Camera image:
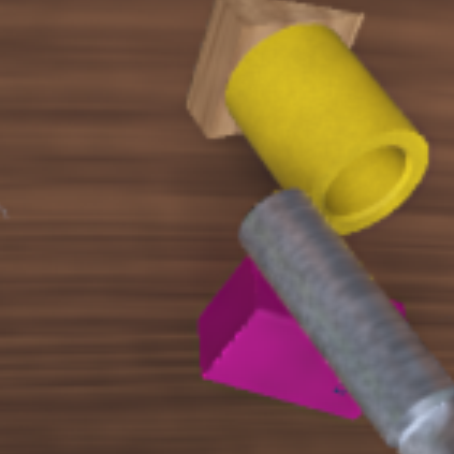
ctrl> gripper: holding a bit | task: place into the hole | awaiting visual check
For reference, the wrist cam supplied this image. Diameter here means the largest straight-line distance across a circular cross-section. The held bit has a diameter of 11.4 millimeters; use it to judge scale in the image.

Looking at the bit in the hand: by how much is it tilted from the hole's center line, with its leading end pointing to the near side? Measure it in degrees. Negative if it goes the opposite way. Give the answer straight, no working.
1.9
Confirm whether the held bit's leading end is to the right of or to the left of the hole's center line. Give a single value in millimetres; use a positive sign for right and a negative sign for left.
-13.9
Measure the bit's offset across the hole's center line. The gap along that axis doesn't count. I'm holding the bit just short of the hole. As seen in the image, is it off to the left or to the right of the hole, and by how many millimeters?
To the left, 13.9 mm
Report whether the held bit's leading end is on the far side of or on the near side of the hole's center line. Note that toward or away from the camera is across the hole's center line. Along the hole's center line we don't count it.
near side
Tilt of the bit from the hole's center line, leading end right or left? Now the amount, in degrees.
1.4 degrees left
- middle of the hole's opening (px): (368, 184)
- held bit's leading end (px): (270, 213)
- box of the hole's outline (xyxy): [326, 149, 408, 218]
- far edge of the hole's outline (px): (381, 204)
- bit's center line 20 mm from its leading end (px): (348, 317)
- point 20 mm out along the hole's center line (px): (437, 275)
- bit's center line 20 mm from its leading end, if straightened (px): (343, 318)
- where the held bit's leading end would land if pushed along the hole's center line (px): (249, 183)
